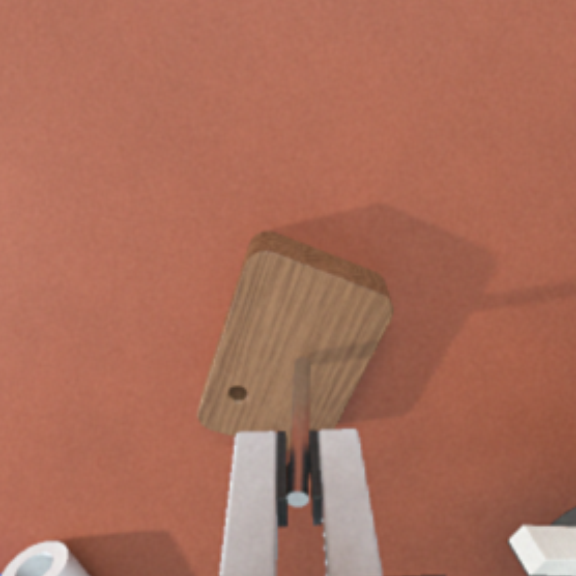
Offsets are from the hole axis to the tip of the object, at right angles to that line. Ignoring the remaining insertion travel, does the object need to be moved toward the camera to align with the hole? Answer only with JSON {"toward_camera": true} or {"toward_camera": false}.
{"toward_camera": false}
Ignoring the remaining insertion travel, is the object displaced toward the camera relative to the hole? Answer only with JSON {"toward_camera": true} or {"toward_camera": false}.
{"toward_camera": true}
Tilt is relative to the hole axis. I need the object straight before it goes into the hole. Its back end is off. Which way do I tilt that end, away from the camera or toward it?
Toward the camera.
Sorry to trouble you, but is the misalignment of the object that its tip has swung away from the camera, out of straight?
No
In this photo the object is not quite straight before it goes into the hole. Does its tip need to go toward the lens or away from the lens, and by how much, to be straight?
Away from the lens, 4°
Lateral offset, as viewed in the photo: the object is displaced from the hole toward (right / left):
Right
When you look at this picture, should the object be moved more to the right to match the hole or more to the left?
left
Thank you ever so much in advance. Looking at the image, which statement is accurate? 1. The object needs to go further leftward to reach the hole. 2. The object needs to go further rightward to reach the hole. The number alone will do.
1
